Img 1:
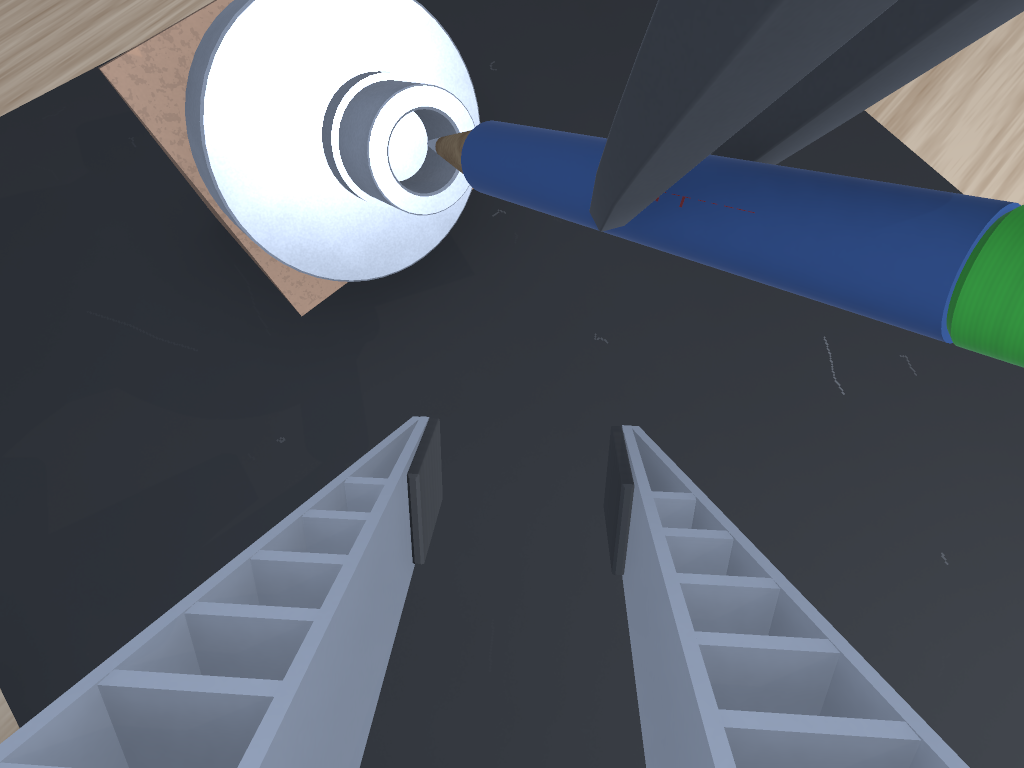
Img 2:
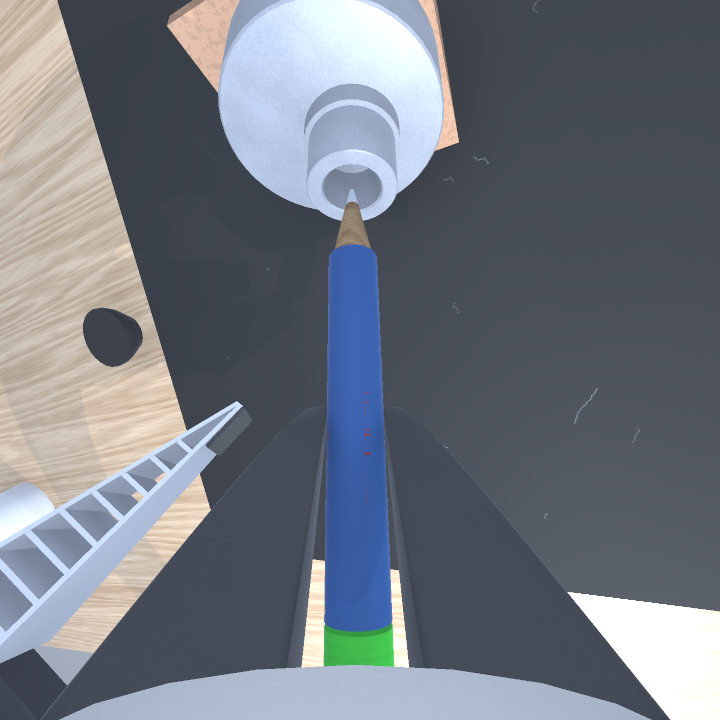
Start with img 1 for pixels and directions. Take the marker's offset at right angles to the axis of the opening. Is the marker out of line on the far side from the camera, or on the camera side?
On the camera side, 1.1 mm.

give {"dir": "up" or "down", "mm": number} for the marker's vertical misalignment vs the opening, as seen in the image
{"dir": "up", "mm": 2.6}
